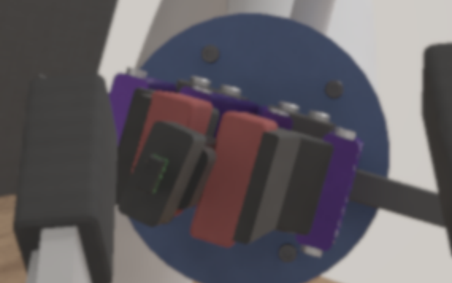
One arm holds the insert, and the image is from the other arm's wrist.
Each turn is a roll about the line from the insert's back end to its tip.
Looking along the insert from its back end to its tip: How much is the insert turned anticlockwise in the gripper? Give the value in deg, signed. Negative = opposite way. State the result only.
7.2
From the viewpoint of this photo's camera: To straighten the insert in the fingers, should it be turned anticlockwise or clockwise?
Anticlockwise
